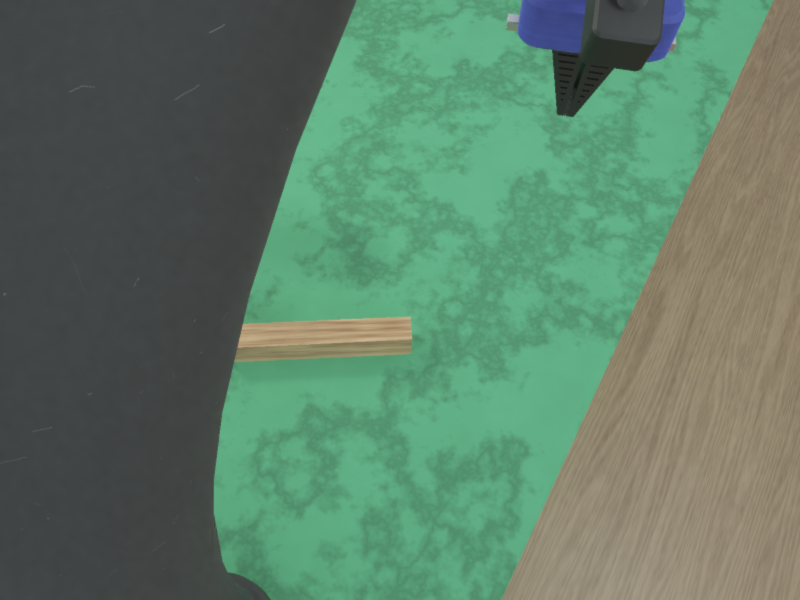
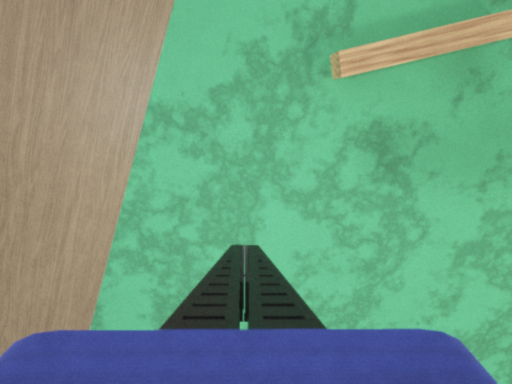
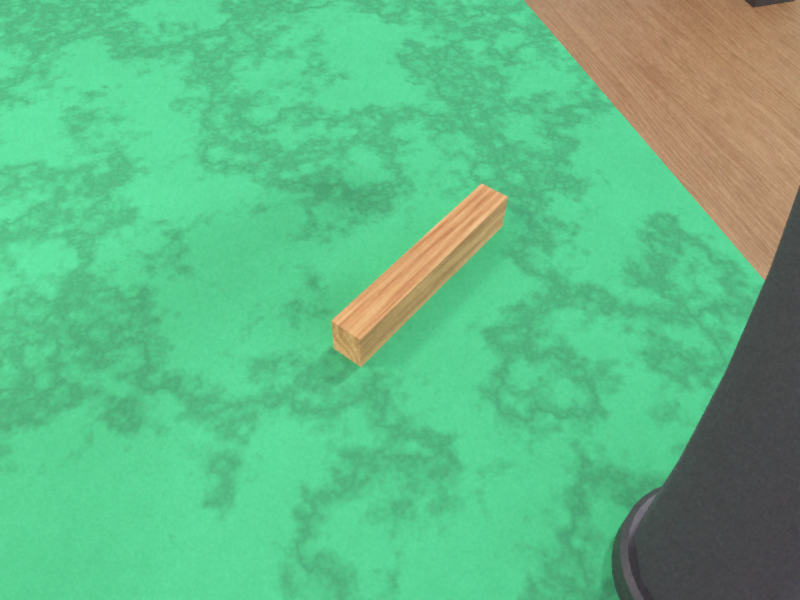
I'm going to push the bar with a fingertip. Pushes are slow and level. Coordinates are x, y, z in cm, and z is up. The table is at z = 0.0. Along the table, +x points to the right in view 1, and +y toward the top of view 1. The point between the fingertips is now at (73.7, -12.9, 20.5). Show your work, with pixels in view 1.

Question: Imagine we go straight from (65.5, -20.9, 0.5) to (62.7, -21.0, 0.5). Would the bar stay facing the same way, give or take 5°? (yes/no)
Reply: Center of mass: (319, 339)
Path: (432, 341) to (401, 342)
The line of the push goes through the center of mass.
That leaves almost no lever to turn it.
Answer: yes
